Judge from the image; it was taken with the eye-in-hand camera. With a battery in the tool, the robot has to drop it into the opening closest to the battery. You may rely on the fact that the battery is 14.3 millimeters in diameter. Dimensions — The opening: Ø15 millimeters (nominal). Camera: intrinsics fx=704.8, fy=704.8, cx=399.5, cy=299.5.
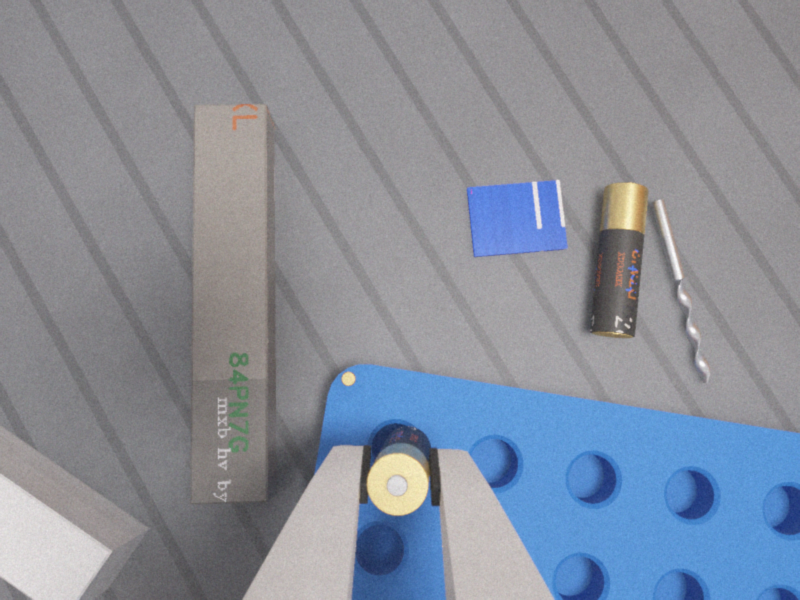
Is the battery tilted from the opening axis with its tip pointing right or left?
Right
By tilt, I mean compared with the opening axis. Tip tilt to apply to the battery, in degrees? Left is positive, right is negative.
+5°
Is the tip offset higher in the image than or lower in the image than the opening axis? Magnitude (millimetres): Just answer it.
0 mm
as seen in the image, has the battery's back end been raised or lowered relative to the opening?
it's been lowered.
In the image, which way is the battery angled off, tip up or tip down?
Tip up
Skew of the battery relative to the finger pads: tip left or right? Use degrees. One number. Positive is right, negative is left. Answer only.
+4
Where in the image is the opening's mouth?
(395, 448)
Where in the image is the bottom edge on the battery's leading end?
(407, 473)
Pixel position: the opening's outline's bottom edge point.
(395, 472)
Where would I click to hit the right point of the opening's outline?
(420, 447)
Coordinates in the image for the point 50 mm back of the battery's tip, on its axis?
(397, 484)
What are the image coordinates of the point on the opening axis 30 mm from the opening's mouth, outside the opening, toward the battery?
(398, 457)
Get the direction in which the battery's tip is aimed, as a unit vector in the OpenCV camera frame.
[0.06, 0.05, 1.00]
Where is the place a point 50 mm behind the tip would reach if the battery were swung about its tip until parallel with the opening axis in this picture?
(416, 468)
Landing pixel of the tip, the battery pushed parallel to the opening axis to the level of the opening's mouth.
(407, 448)
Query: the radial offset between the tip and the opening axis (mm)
4 mm
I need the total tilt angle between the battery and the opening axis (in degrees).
7 degrees
